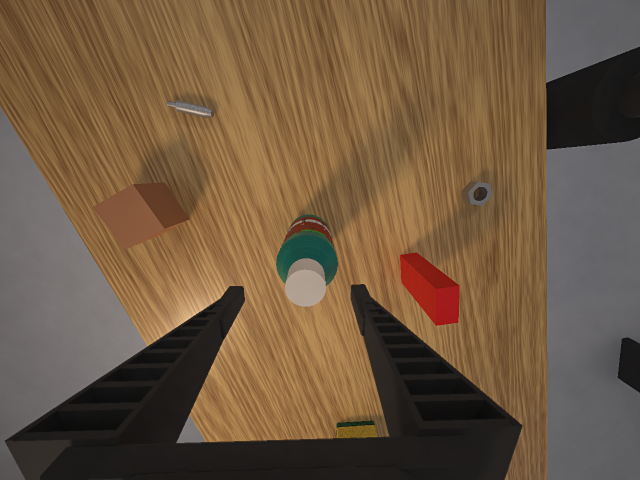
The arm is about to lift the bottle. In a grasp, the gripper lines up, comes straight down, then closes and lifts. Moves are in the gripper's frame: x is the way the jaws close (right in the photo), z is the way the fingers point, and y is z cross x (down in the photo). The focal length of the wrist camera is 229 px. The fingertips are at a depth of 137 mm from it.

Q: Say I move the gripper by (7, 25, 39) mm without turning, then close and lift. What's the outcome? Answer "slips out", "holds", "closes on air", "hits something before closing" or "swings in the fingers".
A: slips out

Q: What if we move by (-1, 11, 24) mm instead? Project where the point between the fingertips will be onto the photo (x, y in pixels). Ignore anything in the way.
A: (299, 289)

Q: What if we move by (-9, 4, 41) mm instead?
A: (290, 270)
